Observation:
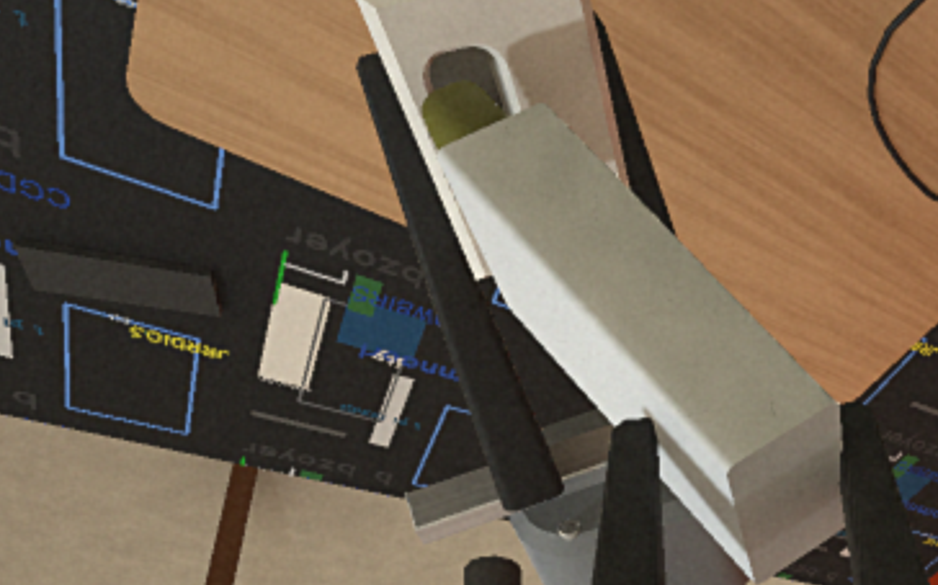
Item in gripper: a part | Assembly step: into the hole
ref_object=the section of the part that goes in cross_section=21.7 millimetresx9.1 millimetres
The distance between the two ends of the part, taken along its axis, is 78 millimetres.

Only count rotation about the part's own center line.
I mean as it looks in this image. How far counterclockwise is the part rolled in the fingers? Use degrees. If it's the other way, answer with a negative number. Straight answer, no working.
5
